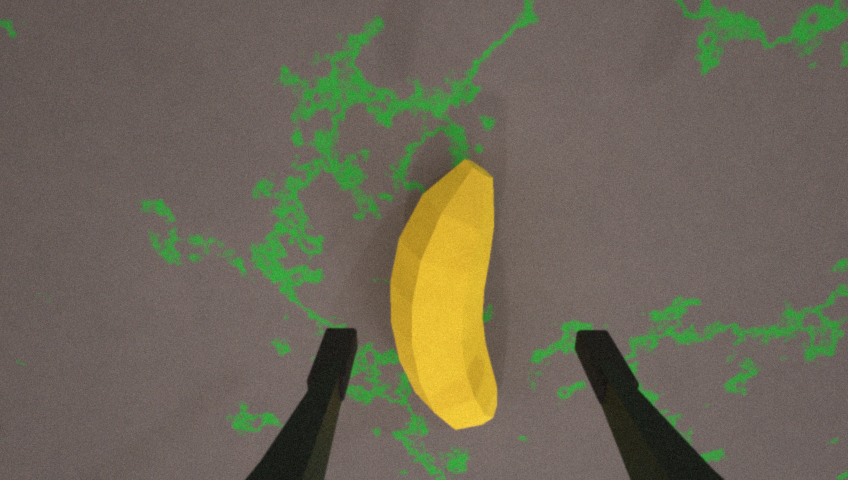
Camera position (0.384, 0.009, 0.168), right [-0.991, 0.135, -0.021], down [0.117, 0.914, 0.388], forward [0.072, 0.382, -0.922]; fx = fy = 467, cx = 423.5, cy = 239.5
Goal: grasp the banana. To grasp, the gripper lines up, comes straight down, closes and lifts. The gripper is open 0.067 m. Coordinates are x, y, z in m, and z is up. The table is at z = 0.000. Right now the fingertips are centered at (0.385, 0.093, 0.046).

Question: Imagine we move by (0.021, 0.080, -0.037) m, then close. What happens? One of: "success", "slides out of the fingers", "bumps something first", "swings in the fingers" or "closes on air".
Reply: closes on air

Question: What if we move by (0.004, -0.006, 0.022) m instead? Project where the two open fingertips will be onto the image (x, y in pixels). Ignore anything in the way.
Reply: (326, 371) and (584, 373)

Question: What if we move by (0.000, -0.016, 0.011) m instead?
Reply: (340, 313) and (585, 315)

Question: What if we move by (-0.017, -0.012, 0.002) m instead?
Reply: (404, 302) and (634, 304)

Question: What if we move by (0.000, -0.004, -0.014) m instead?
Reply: (361, 303) and (563, 305)

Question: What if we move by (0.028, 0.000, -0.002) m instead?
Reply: (272, 343) and (483, 345)

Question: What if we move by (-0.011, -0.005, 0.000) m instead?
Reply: (389, 320) and (611, 322)

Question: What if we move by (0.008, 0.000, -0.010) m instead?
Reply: (337, 323) and (541, 324)
